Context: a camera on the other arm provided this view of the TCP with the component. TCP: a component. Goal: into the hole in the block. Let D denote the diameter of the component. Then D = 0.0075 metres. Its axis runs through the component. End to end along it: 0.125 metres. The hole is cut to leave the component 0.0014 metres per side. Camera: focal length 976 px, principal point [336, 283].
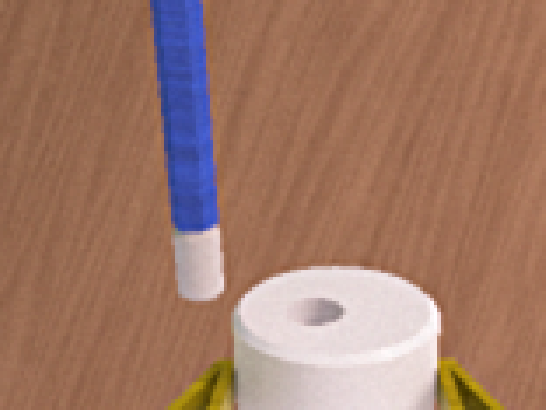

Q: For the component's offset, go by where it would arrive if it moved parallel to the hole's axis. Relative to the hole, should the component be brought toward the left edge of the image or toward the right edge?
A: It should be brought toward the right edge.
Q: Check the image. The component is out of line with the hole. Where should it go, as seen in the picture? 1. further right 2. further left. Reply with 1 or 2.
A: 1
